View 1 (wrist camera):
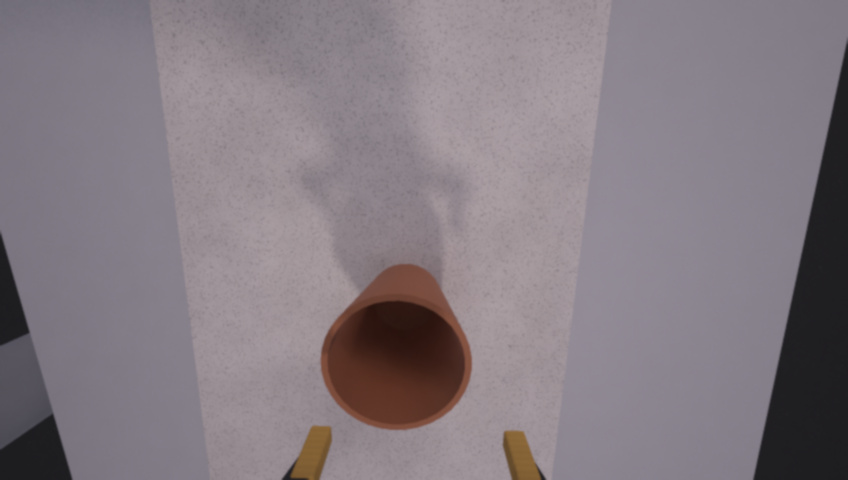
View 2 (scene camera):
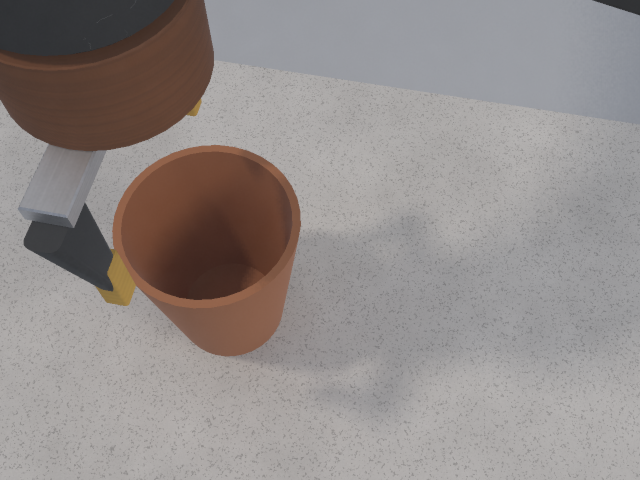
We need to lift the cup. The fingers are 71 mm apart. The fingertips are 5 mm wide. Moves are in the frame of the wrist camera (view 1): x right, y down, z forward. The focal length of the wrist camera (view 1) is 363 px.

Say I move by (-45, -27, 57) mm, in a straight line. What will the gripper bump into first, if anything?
Nothing

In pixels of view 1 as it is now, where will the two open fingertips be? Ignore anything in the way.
(277, 333) and (402, 336)

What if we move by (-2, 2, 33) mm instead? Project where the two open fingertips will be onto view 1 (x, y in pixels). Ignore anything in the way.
(345, 402) and (485, 406)

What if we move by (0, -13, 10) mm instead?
(337, 391) and (497, 395)

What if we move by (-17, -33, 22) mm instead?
(308, 339) and (457, 343)
